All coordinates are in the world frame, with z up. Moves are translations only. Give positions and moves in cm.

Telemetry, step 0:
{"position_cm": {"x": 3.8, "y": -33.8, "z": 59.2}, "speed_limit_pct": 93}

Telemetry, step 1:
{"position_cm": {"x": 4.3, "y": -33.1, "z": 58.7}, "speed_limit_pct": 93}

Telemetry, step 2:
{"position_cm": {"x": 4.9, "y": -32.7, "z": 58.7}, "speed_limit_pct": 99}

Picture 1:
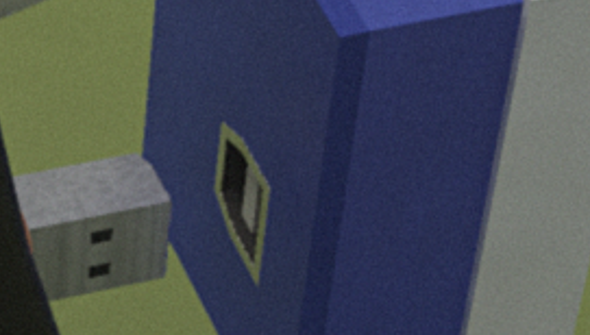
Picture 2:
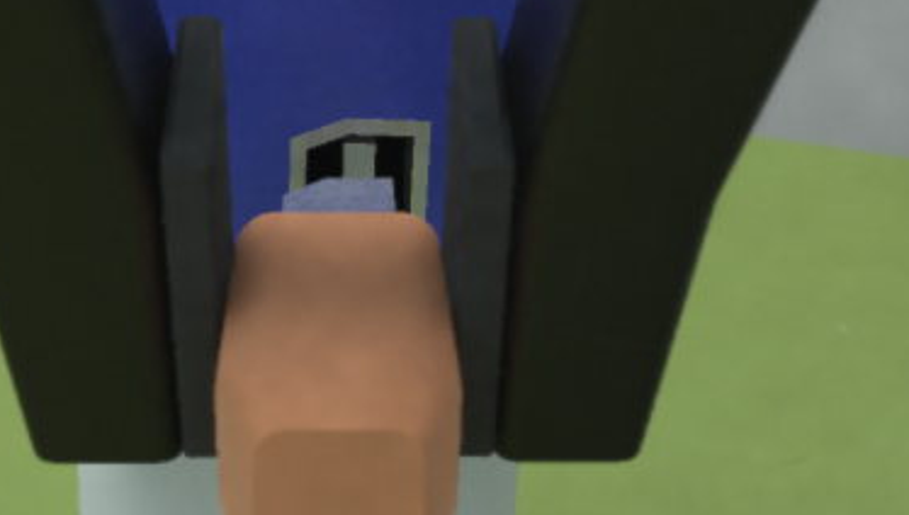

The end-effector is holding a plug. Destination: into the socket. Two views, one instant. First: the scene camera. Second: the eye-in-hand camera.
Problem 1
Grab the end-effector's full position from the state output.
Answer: {"x": 4.9, "y": -32.7, "z": 58.7}

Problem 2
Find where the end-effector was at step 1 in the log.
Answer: {"x": 4.3, "y": -33.1, "z": 58.7}
